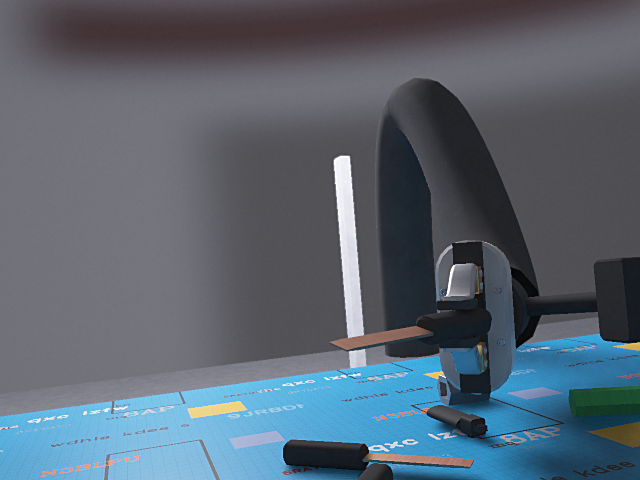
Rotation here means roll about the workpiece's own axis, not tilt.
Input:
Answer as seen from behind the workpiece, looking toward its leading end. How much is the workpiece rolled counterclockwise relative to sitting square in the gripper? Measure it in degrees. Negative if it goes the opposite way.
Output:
+15

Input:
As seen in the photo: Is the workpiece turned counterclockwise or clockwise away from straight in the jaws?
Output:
clockwise

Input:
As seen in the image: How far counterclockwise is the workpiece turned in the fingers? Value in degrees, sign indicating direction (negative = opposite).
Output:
-15

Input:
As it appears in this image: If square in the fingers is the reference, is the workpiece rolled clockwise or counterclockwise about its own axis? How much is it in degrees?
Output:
clockwise, 15°
